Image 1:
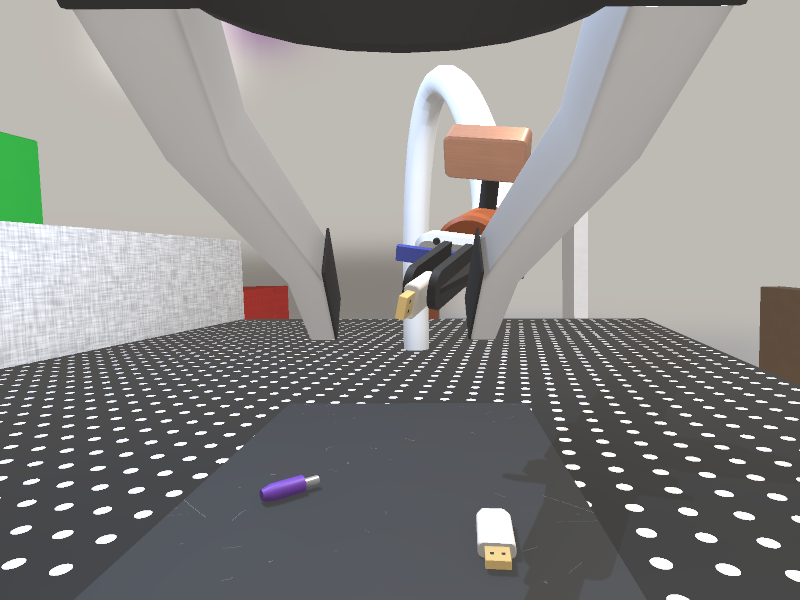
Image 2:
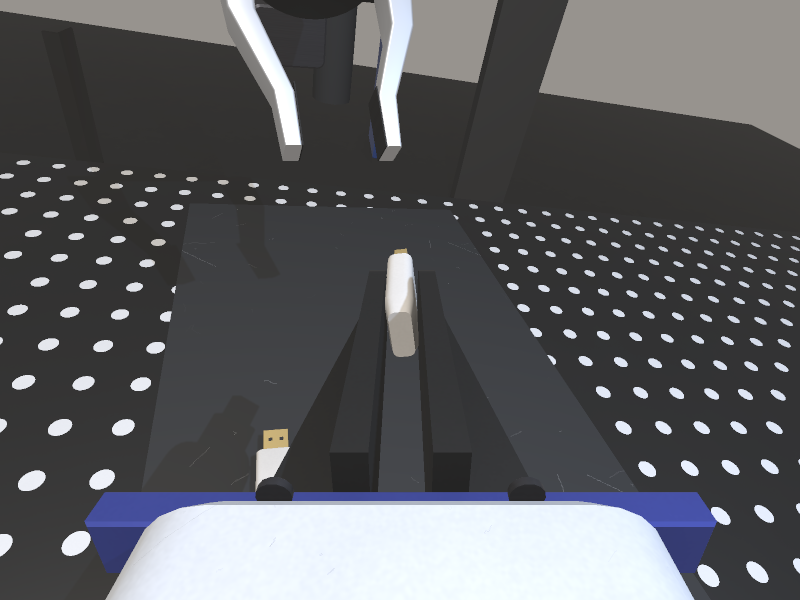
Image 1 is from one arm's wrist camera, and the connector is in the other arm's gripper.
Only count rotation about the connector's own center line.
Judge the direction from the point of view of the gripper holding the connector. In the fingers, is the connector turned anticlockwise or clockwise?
anticlockwise
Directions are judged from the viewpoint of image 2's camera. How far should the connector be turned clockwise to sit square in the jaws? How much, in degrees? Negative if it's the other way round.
+7
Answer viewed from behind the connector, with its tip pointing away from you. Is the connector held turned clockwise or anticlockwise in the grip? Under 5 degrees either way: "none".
anticlockwise
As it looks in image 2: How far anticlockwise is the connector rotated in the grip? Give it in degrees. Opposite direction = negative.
+7
